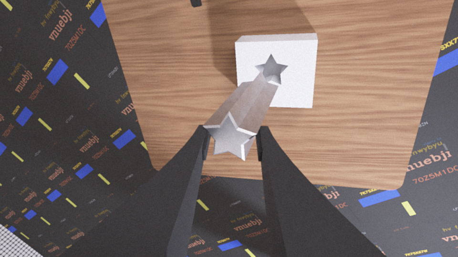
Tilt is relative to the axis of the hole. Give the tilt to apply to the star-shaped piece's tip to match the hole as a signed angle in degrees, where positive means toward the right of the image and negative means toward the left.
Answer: -4°

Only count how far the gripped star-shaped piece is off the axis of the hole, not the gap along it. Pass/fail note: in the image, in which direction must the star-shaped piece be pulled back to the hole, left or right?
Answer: Right

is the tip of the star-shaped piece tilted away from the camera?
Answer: yes

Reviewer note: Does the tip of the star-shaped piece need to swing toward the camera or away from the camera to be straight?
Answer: The tip needs to swing 3° toward the camera.

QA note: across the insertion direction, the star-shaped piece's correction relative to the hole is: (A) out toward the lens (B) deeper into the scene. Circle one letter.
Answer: B

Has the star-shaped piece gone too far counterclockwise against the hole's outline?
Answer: No
